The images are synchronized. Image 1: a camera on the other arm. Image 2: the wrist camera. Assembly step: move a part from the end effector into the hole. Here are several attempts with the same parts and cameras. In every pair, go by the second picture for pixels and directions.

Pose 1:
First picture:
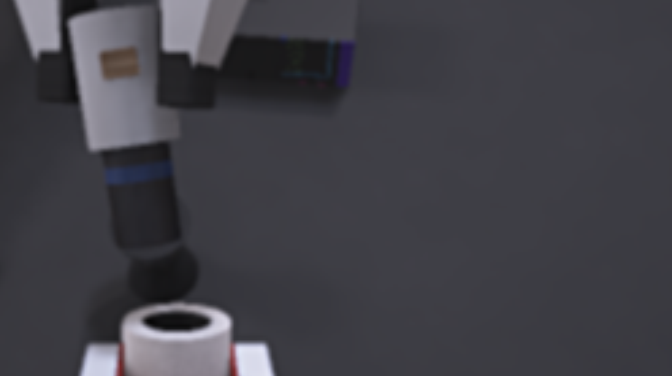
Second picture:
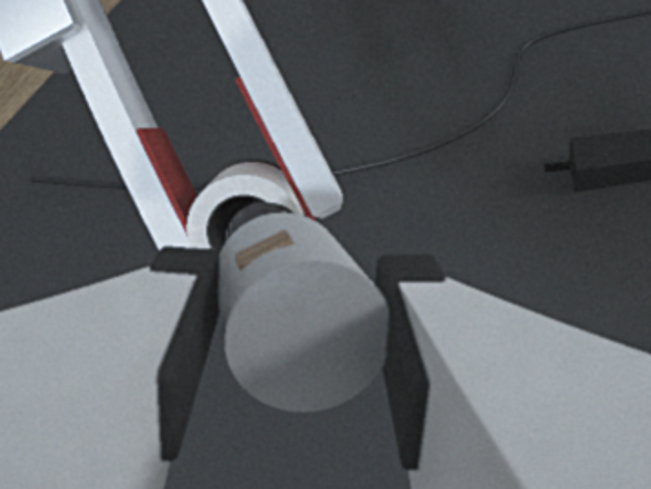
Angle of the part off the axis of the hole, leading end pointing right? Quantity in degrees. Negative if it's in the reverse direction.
-9.5
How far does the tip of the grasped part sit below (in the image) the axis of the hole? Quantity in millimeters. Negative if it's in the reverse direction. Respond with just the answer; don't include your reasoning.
-2.3
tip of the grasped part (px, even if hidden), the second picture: (265, 240)
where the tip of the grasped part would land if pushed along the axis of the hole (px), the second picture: (270, 220)

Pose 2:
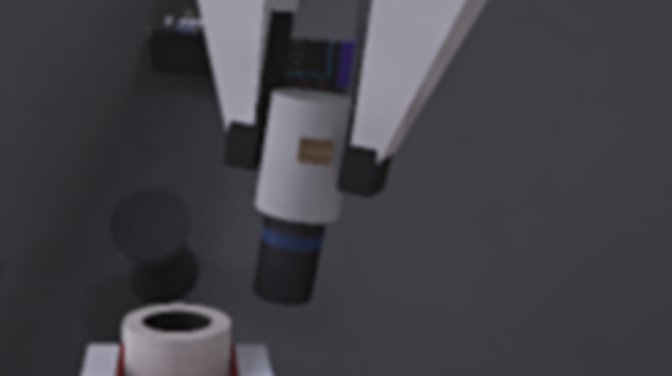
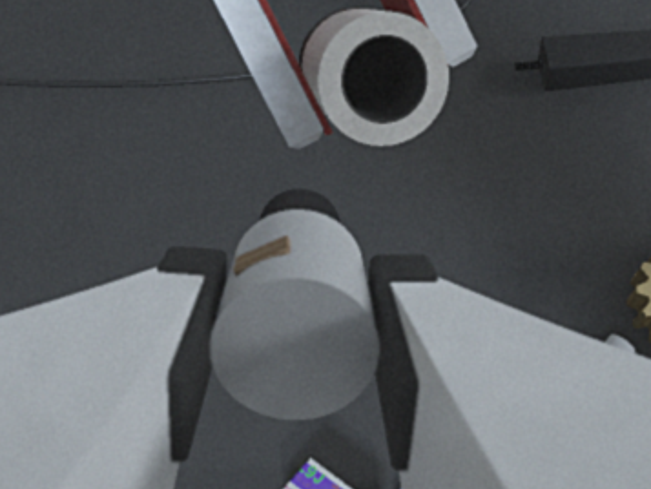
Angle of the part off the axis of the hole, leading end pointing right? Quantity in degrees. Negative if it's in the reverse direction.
7.7
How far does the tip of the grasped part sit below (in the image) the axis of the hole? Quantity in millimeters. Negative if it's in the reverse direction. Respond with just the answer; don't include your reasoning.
22.9
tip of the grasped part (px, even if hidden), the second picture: (299, 225)
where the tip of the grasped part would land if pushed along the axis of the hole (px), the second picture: (298, 223)

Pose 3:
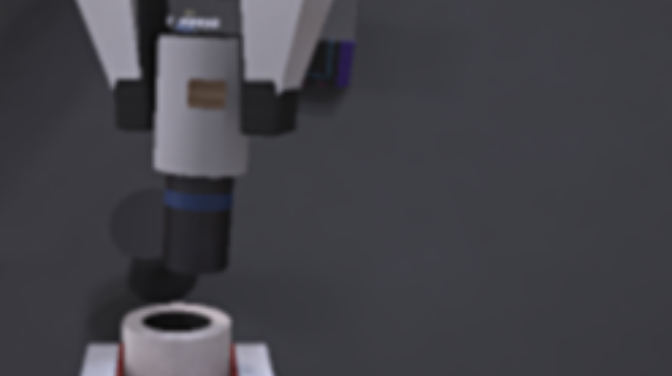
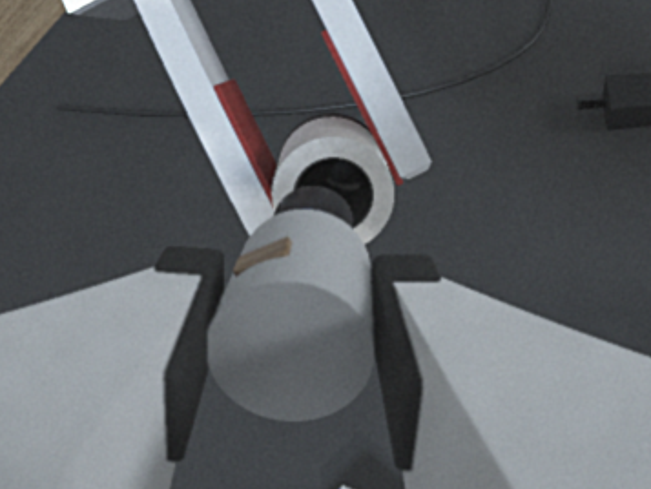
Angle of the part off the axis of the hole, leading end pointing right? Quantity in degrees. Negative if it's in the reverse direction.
2.7
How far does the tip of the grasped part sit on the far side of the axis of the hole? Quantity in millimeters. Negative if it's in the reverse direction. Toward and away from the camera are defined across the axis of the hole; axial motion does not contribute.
1.1
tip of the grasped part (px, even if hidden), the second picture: (313, 223)
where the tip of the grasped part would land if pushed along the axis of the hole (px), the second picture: (313, 202)

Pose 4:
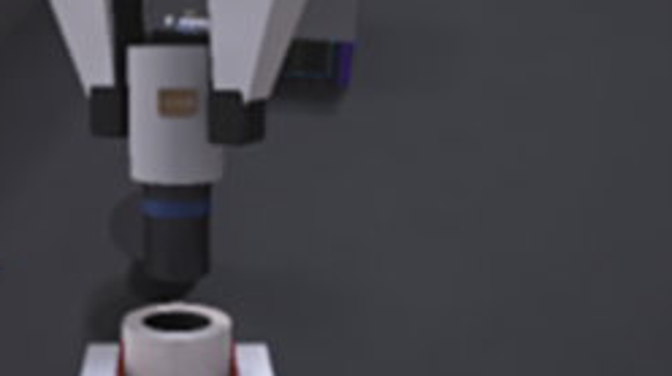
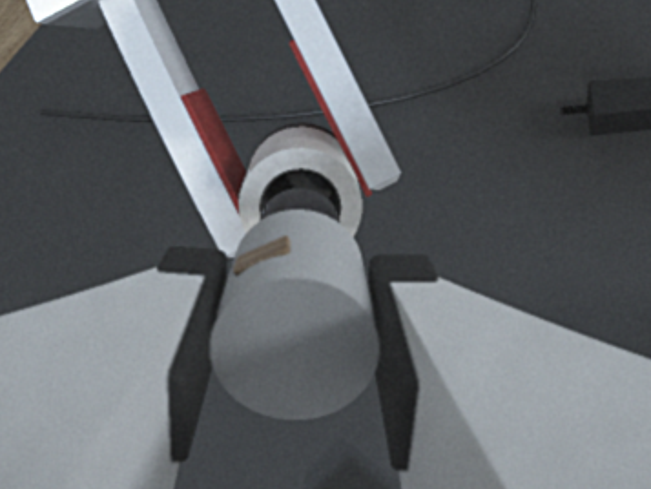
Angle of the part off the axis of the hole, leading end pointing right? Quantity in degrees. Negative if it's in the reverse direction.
0.0
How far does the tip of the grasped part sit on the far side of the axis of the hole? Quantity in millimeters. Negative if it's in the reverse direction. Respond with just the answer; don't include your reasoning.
0.0
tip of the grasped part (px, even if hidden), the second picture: (299, 225)
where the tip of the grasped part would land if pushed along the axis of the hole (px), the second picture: (300, 207)
